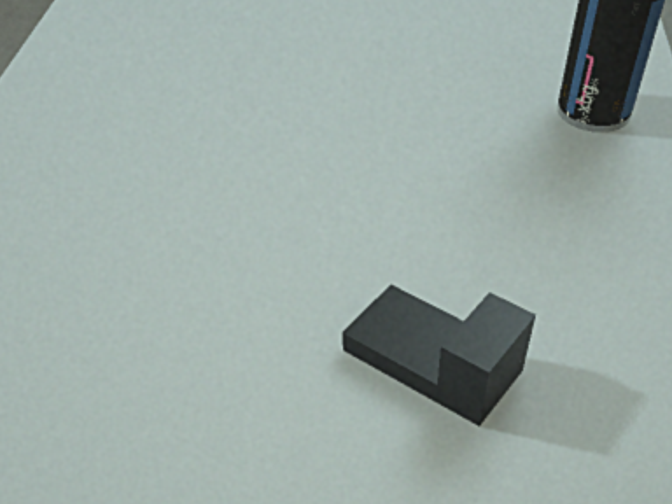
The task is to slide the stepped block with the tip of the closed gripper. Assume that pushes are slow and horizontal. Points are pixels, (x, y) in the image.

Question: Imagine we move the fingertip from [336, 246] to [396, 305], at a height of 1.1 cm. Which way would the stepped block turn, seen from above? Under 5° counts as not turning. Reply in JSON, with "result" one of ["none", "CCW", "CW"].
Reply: {"result": "none"}
